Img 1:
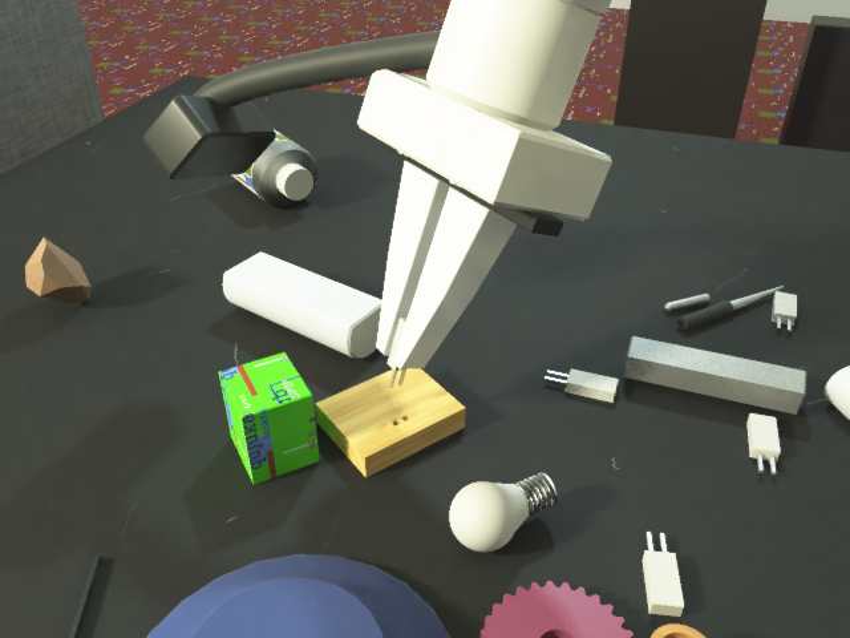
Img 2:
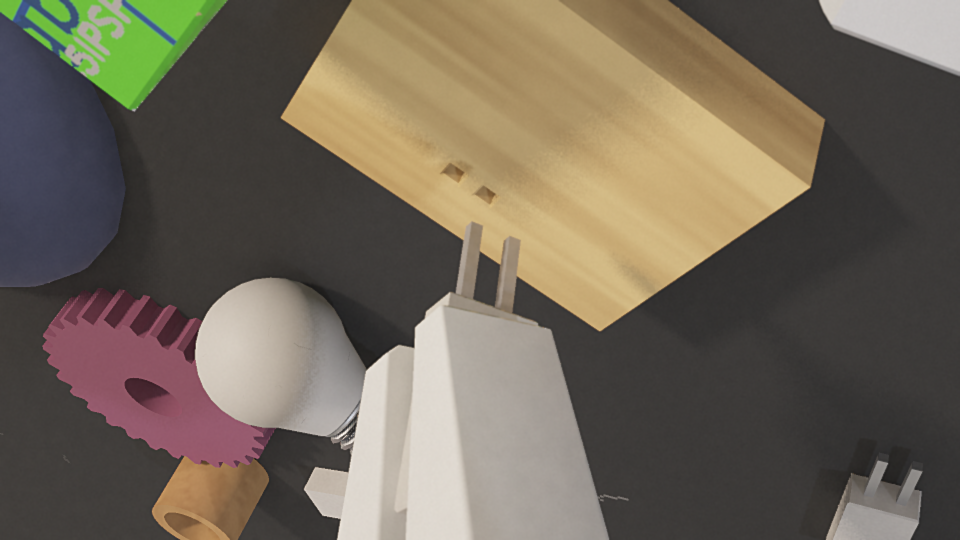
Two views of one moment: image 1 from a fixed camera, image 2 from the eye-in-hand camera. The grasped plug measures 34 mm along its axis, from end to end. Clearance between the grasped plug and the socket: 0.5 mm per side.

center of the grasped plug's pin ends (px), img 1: (395, 386)
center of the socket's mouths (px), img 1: (400, 420)
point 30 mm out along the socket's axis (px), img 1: (399, 367)
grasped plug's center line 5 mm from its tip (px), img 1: (397, 377)
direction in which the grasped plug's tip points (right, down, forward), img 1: [-0.26, 0.85, 0.45]
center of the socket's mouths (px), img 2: (470, 185)
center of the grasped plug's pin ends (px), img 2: (493, 233)
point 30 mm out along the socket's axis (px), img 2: (380, 364)
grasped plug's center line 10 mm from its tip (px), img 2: (483, 308)
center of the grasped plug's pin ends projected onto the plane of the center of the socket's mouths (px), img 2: (524, 165)
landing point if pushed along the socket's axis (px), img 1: (395, 406)
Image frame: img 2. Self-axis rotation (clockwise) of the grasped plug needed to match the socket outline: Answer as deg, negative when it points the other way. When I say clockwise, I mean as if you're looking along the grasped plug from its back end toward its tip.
0
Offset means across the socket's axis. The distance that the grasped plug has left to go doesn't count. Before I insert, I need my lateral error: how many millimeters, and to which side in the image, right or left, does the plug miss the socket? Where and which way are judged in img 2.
5 mm, right
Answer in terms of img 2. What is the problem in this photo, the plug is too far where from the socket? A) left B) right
B
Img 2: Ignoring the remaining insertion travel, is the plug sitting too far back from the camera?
No.
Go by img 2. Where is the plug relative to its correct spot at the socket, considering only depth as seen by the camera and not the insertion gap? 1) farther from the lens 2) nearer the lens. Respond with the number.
2
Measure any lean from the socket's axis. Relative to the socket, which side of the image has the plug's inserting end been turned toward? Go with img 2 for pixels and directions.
Left
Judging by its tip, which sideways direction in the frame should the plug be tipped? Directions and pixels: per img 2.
Right
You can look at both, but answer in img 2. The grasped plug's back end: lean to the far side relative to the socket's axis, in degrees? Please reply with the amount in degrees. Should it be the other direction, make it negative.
7
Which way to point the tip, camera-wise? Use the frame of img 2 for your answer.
Away from the camera.
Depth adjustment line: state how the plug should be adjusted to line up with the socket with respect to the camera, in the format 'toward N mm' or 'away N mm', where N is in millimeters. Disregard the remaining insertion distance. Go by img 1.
toward 9 mm
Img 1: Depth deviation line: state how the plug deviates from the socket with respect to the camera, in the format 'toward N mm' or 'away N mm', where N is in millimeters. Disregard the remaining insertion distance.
away 9 mm
